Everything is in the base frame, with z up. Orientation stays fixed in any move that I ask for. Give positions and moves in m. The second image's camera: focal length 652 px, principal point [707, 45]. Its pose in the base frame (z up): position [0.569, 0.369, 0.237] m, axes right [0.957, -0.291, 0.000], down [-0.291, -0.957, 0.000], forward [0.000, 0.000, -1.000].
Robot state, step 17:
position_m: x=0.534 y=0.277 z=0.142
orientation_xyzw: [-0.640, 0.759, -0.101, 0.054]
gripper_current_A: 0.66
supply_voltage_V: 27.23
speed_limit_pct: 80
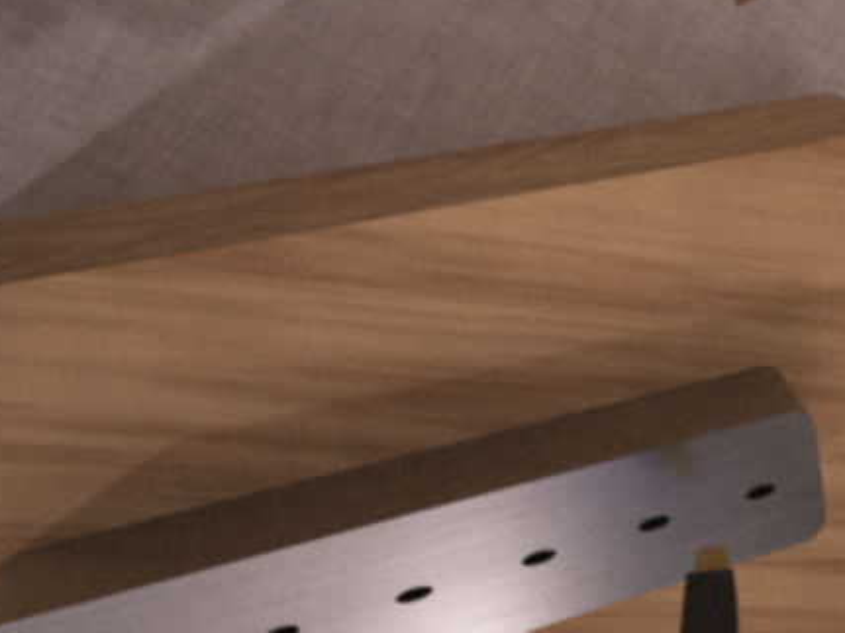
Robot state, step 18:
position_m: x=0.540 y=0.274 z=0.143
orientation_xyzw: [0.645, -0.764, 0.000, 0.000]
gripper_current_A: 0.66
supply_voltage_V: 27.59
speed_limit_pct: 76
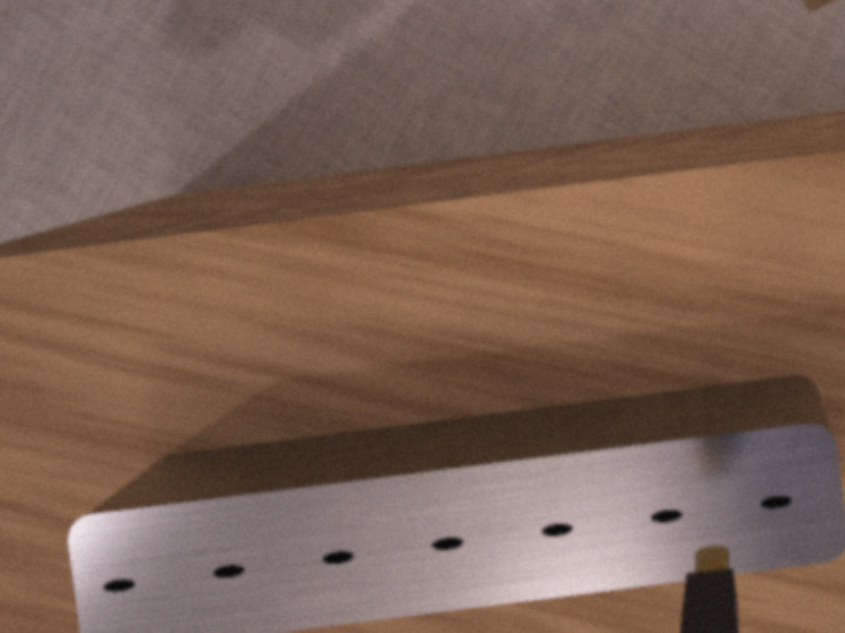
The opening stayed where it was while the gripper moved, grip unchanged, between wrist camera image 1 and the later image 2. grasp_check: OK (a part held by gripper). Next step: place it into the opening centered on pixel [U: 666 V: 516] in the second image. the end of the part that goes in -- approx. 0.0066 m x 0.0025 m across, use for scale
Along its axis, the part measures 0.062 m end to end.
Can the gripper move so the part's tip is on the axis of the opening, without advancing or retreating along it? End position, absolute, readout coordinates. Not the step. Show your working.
Now at x=0.540 y=0.274 z=0.143
Move by x=-0.010 y=0.001 z=0.000
x: 0.540 - 0.010 = 0.530
y: 0.274 + 0.001 = 0.275
z: 0.143 + 0.000 = 0.143
Answer: x=0.530 y=0.275 z=0.143
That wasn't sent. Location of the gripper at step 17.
x=0.534 y=0.277 z=0.142
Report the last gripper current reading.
0.66 A
